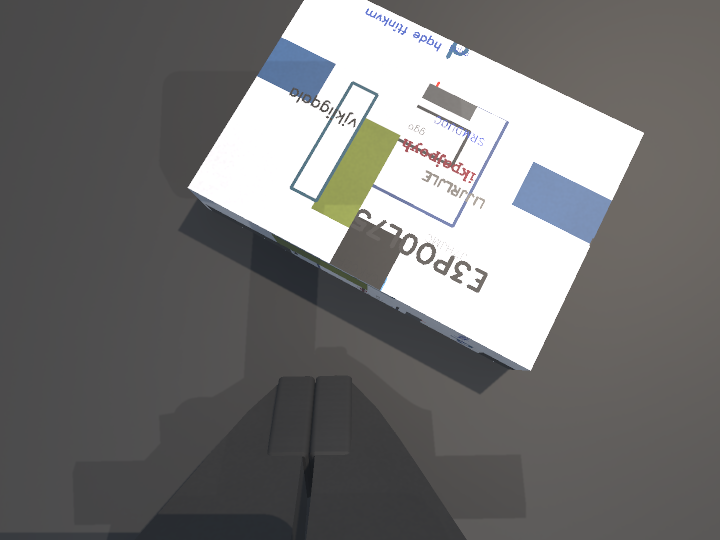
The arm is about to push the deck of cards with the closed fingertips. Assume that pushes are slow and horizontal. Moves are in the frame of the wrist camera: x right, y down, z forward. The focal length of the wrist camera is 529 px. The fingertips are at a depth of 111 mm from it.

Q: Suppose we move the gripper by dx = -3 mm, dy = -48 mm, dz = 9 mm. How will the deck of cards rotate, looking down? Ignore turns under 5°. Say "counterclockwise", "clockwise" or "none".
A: clockwise

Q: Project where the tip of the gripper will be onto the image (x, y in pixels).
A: (306, 174)

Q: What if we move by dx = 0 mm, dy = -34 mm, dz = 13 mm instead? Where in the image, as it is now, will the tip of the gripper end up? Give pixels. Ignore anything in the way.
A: (321, 237)

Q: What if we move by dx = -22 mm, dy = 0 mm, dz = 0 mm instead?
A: (214, 397)

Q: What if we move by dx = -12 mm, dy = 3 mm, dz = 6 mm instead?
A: (264, 404)

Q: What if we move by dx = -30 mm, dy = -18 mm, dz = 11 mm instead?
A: (190, 306)
